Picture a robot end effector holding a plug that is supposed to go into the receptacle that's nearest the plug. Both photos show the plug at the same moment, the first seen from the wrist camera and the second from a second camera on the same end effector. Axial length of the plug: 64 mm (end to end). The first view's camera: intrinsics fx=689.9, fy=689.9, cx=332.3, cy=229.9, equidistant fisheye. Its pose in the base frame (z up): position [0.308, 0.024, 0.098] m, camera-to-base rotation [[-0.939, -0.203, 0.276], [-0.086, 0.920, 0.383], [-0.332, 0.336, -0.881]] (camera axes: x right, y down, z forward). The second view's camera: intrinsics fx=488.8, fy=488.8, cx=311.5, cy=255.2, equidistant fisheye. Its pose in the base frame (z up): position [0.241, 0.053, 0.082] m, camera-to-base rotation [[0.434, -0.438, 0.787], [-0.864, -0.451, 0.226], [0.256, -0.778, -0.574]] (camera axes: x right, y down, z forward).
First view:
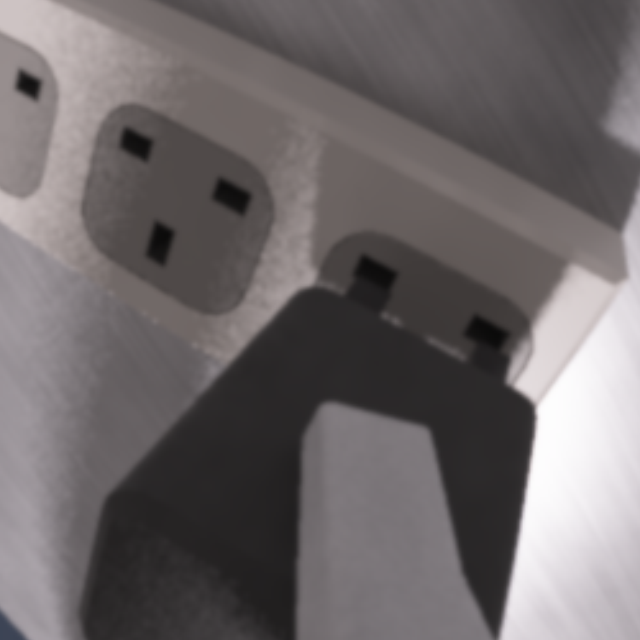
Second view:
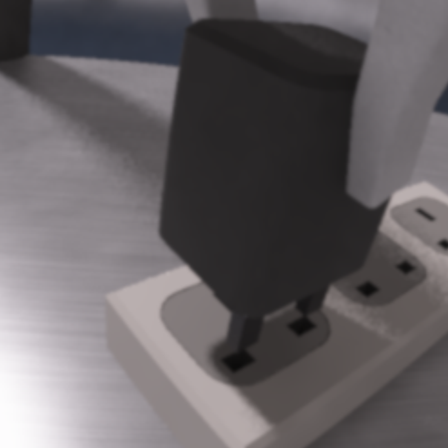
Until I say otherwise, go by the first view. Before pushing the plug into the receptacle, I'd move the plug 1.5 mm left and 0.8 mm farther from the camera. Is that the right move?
Yes. It's already straight, so go ahead.
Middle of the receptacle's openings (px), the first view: [408, 345]
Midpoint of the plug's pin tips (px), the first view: [406, 367]
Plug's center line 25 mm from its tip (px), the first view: [362, 457]
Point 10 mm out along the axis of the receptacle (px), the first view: [393, 373]
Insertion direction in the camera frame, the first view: [0.33, -0.34, 0.88]
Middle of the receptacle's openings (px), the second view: [247, 318]
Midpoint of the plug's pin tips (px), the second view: [250, 301]
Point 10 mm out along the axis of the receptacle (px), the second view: [254, 290]
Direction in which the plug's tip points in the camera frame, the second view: [-0.26, 0.78, 0.57]
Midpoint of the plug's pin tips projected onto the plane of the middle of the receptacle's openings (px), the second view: [245, 322]
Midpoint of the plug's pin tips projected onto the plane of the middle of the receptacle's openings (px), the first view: [416, 345]
